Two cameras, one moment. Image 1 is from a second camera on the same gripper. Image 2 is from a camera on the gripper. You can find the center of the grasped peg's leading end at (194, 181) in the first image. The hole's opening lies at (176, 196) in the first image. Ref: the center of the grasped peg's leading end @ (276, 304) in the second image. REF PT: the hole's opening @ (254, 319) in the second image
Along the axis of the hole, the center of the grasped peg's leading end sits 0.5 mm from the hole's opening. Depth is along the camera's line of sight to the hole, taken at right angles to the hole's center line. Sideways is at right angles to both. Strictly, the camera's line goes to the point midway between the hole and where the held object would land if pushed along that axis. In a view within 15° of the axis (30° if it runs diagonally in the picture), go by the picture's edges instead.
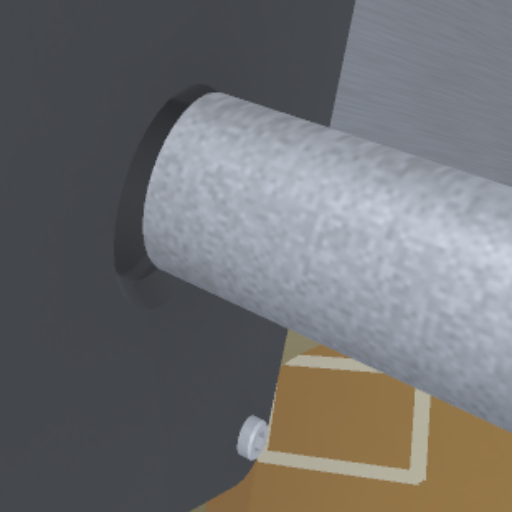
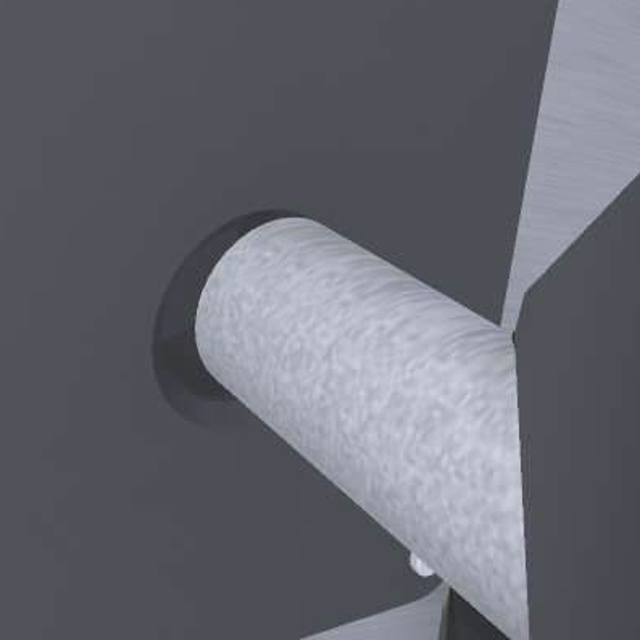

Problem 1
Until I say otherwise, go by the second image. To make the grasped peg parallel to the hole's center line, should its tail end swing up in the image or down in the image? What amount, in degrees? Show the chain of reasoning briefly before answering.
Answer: Tip at (276, 304)
30 mm back along its center line: (505, 468)
If it were straight, that would be at (512, 452)
The difference has a component of 17.5 px down in the image
At about 14.85 px/mm, that's 17.5 / 14.85 = 1.2 mm
Its tail end leans asin(1.2 / 30) = 2° that way, so its tip points up in the image
So: Up, 2 deg
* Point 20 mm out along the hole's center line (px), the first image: (437, 292)
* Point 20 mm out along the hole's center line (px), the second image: (395, 412)
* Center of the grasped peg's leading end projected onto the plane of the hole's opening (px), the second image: (273, 302)
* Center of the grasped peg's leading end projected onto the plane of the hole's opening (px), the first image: (188, 179)
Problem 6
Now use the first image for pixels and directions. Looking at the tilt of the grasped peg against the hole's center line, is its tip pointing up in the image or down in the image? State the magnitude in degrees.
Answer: Up, 2 deg
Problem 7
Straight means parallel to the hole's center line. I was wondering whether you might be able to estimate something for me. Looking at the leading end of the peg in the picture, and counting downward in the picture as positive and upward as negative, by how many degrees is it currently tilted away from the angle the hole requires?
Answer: -2°
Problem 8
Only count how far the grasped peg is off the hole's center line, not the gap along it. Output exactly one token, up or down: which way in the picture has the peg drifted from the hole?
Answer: up
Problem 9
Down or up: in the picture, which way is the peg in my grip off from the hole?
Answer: up
